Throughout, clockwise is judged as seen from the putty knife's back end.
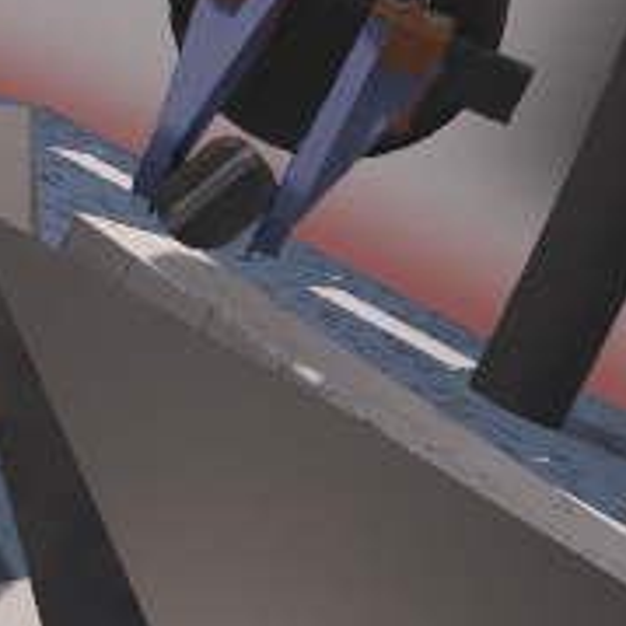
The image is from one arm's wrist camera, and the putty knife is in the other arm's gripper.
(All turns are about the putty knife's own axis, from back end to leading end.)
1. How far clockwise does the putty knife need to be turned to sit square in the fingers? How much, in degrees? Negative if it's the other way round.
25
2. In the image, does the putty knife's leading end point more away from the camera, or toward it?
Toward
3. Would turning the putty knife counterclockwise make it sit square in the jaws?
No
